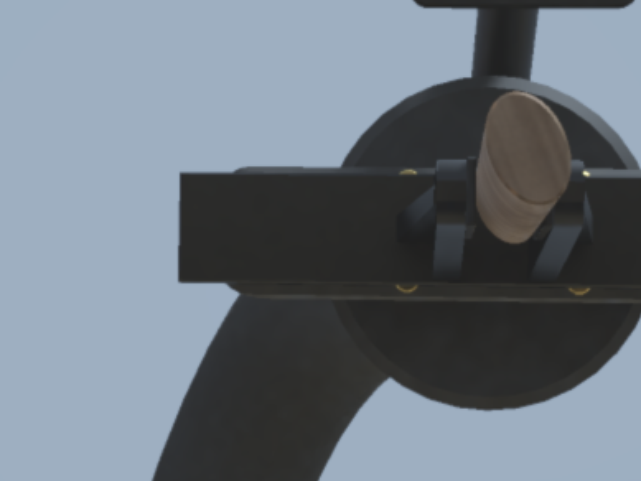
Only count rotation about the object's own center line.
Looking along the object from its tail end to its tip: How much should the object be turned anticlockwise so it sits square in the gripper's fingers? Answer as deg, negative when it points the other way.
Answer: 22

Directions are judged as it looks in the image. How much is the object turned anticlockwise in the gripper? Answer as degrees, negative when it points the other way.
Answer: 22
